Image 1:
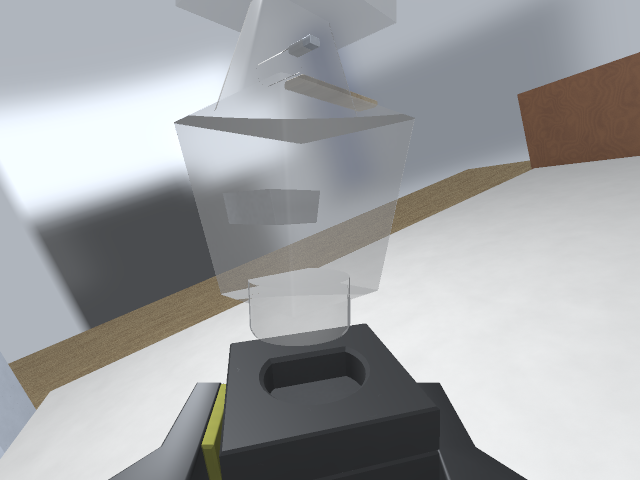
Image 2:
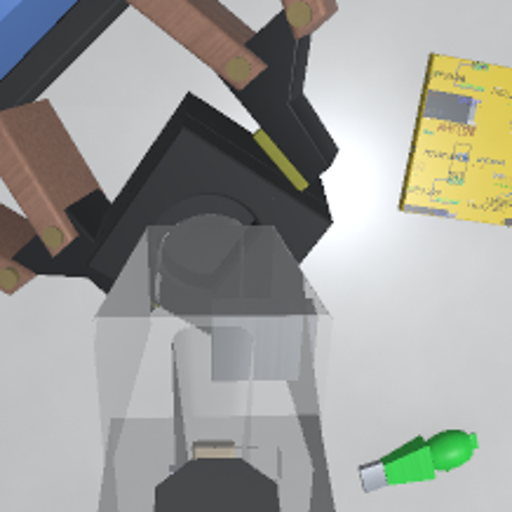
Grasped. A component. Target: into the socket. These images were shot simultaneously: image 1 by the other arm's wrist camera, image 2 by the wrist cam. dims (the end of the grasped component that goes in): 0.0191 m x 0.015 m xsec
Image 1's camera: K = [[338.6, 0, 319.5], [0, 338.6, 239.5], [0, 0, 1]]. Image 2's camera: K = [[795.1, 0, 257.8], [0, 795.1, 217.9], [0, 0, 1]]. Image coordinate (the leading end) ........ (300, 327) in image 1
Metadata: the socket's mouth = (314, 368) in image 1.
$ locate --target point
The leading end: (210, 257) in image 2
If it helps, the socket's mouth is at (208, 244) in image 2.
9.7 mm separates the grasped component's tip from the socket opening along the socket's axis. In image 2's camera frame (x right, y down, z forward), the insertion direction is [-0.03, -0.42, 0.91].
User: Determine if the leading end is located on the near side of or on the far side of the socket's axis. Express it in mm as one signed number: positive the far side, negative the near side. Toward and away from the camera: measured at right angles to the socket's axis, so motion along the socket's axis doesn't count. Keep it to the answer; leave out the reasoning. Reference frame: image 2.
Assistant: -2
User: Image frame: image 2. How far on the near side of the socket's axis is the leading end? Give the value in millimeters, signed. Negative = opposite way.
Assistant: 2
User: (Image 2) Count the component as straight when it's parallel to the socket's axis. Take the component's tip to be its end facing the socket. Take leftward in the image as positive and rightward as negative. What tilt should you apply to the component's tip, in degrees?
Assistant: -2°
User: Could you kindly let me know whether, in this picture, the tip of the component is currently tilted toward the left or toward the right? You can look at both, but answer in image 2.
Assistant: The tip is tilted toward the left.
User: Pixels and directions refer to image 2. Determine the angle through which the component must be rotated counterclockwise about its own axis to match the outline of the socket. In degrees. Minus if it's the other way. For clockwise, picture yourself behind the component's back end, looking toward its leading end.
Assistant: -33
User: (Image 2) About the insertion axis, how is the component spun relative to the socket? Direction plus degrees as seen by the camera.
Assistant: CCW 33°
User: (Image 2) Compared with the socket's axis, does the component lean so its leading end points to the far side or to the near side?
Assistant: near side
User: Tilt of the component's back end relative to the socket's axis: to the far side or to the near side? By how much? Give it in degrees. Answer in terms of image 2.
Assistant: far side, 5 deg
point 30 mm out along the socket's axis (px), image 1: (304, 220)
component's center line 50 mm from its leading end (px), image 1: (293, 54)
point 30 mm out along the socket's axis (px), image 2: (203, 329)
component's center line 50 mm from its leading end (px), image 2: (213, 471)
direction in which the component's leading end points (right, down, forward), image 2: [-0.06, -0.50, 0.86]
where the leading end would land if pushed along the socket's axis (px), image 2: (211, 234)
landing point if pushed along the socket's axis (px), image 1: (304, 372)
